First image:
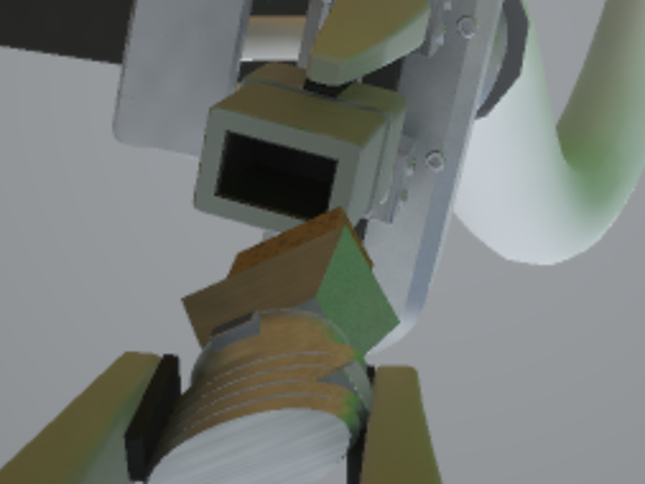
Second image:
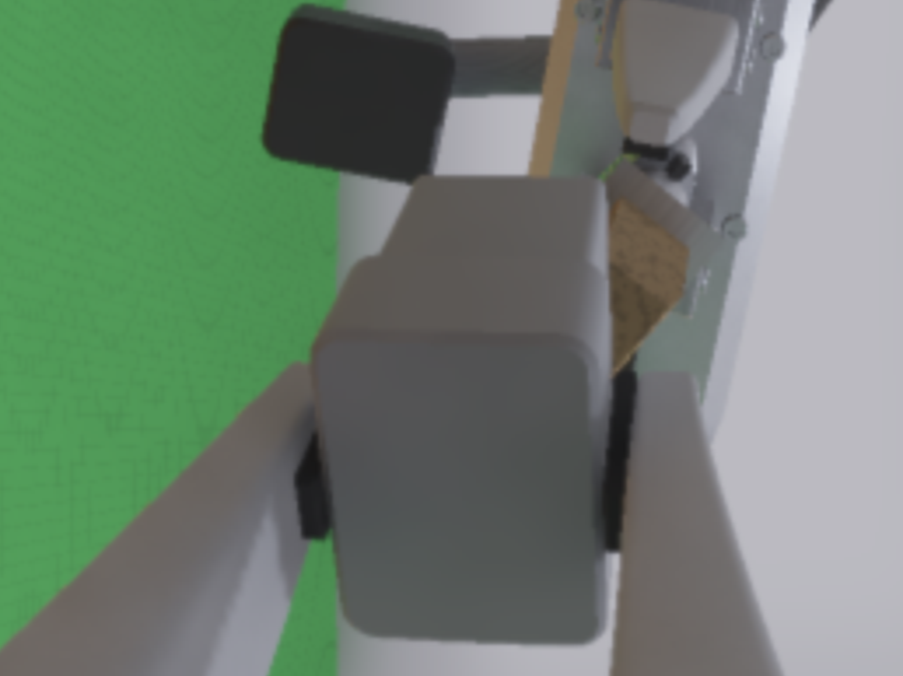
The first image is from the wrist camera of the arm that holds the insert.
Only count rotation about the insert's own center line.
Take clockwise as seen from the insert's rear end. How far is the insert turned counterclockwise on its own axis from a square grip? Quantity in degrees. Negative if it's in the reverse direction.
28
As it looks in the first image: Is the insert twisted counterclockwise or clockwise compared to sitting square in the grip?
Counterclockwise
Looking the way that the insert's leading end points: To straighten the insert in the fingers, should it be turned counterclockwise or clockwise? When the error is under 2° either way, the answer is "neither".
Clockwise
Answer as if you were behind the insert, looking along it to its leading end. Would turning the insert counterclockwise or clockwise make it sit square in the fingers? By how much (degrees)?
Clockwise, 28°
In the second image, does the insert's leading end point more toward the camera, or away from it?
Toward
